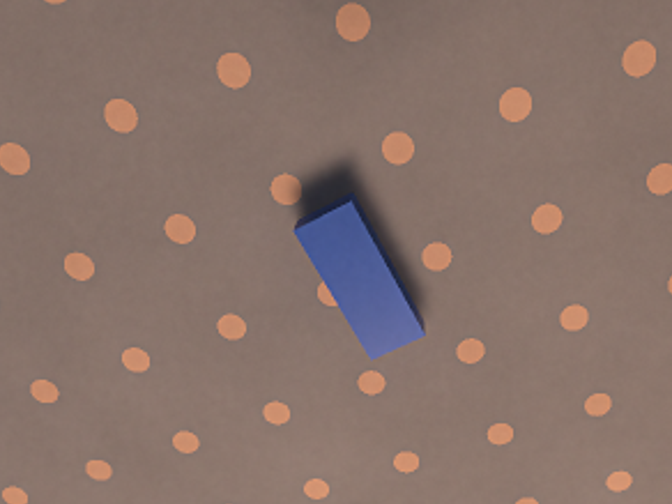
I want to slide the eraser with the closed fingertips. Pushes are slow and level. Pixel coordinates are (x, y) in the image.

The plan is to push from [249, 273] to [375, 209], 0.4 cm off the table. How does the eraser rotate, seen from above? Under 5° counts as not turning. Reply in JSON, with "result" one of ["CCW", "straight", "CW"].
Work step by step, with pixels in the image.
In the image, it goes mostly right.
The center of mass is at [362, 278].
The push's line passes above the center of mass.
Pushing right, above the center of mass, turns it clockwise.
Answer: {"result": "CW"}
